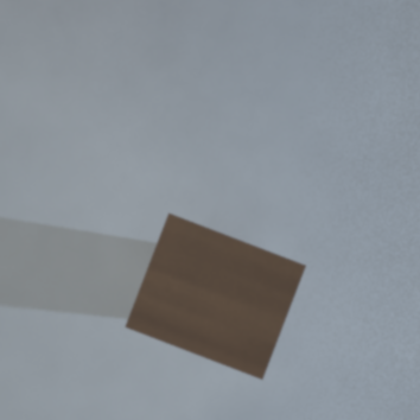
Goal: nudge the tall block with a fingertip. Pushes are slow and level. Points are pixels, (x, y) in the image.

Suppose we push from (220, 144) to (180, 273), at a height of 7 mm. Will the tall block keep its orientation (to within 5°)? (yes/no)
no
